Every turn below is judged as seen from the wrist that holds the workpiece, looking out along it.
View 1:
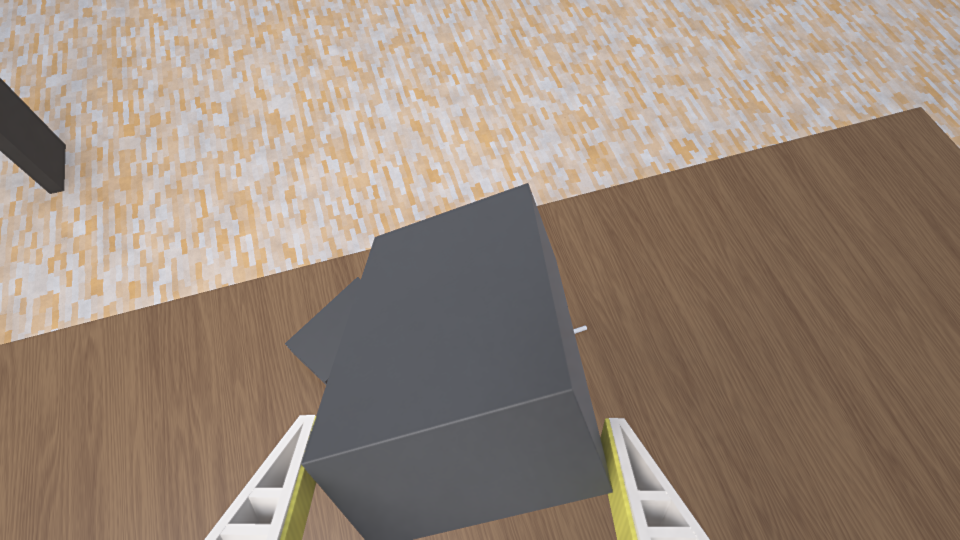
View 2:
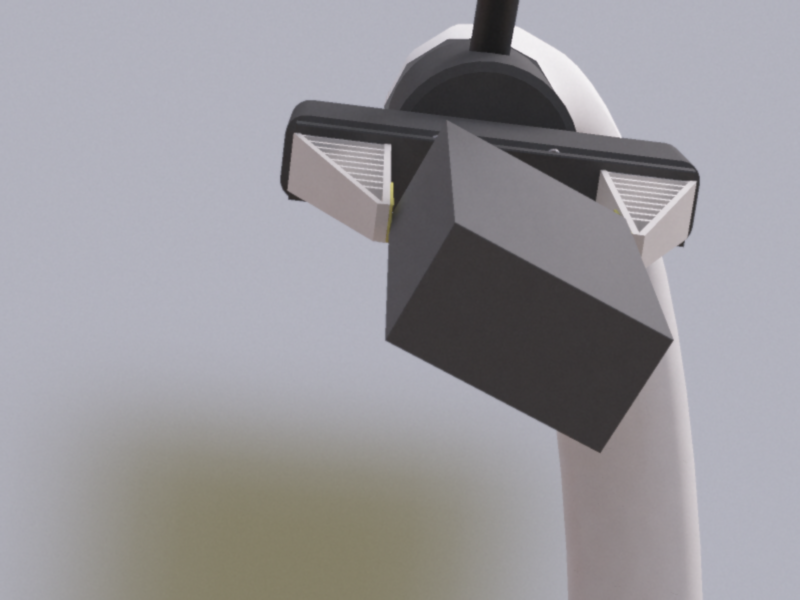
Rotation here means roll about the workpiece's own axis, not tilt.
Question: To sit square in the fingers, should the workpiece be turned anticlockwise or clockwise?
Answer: Clockwise
